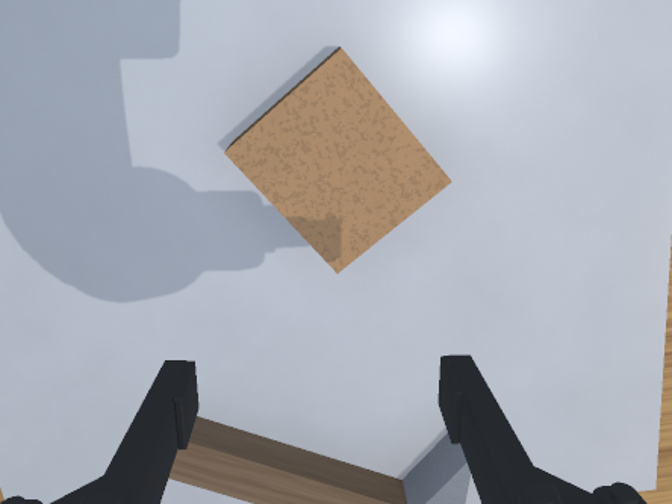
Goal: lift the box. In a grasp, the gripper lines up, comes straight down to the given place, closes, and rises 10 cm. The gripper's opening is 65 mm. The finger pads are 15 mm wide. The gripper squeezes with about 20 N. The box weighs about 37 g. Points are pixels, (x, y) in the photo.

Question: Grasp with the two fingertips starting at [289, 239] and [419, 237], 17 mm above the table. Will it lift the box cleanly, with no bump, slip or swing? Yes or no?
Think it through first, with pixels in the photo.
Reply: Way in: clear.
The fingers overlap it by 9 mm from their tips.
They meet a corner or a slope.
That's too steep for friction to hold.
Answer: No
